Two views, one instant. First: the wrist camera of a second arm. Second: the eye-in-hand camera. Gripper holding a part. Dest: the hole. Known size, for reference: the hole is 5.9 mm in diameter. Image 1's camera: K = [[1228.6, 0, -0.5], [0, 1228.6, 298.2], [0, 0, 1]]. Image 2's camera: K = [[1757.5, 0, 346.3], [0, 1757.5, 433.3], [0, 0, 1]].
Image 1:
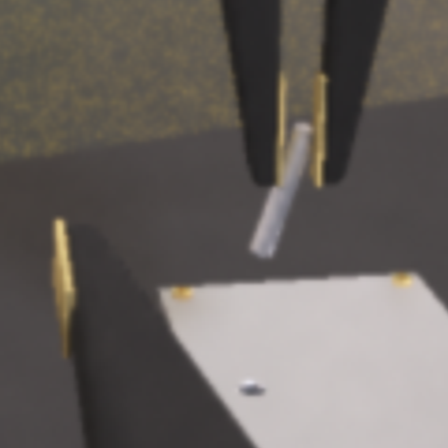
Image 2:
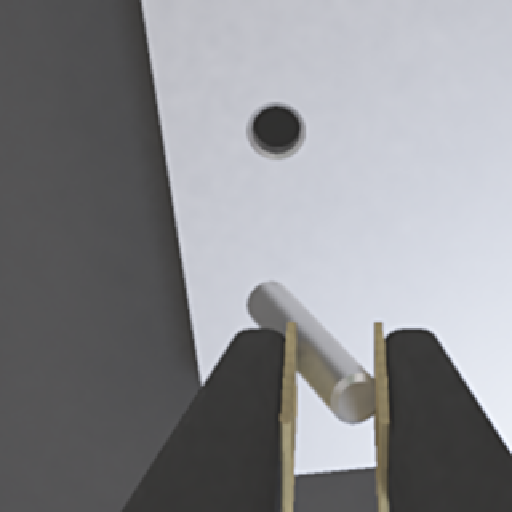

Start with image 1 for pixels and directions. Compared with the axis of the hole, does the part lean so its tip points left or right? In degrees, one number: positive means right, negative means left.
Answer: -17
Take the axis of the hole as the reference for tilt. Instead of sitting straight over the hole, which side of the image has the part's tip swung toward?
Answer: Left
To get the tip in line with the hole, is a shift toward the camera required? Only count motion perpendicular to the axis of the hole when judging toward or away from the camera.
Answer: No
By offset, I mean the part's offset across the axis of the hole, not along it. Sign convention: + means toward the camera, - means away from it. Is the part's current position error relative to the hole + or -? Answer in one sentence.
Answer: The error is +.
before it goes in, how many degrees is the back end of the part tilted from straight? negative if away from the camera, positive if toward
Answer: -6°
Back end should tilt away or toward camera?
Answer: toward
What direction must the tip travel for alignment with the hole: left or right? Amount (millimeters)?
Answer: 0.9 mm left
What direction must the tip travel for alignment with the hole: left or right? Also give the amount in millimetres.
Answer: 0.9 mm left
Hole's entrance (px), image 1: x=252, y=388
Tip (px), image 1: x=260, y=252
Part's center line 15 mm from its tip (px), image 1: x=284, y=188
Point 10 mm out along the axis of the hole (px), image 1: x=253, y=350
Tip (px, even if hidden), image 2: x=267, y=301
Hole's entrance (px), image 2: x=276, y=131
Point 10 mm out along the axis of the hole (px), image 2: x=273, y=157
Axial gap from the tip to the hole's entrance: 36.7 mm
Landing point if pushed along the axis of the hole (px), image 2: x=278, y=185
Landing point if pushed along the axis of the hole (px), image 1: x=255, y=402
